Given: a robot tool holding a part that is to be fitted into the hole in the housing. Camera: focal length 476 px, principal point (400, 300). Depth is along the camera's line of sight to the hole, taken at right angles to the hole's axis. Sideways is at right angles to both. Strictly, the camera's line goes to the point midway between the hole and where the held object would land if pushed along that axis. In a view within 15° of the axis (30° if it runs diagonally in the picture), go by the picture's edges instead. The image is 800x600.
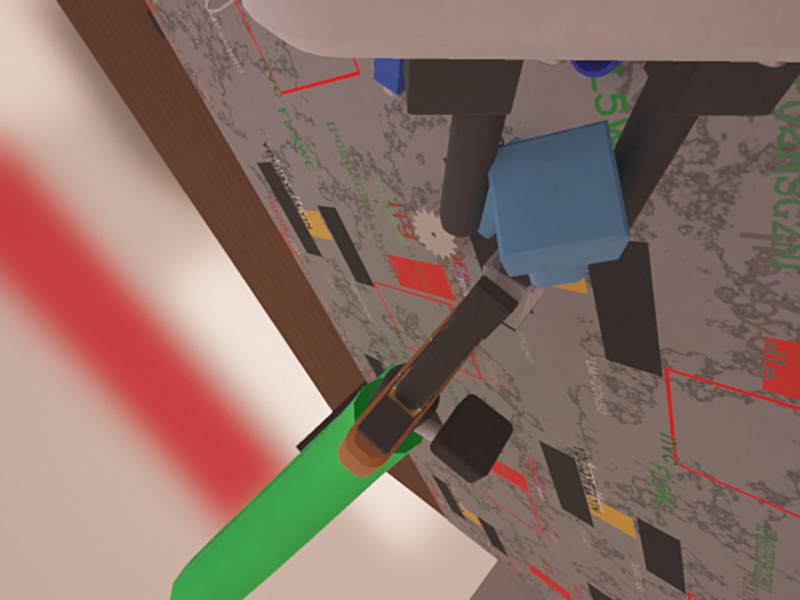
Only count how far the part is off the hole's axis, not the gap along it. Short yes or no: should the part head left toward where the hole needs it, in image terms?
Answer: Yes
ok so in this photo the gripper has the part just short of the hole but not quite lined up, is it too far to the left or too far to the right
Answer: too far to the right
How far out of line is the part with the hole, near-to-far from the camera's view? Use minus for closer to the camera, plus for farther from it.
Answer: -5.4 mm
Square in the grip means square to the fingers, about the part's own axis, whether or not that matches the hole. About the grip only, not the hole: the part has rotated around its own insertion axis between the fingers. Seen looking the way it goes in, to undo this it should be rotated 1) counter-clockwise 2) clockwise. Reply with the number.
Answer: 2
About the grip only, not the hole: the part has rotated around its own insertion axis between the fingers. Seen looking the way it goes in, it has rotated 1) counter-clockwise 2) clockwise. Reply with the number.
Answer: 1
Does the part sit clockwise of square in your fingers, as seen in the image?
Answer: No
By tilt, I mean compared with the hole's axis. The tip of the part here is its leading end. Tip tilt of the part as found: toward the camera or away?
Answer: As found, the tip is tilted 34° away from the camera.
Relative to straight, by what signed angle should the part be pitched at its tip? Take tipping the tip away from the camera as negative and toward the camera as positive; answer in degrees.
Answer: +34°
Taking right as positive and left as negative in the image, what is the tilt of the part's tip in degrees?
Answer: 6°
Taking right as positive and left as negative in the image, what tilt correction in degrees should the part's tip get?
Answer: -6°
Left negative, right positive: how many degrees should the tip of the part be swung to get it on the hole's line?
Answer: -6°
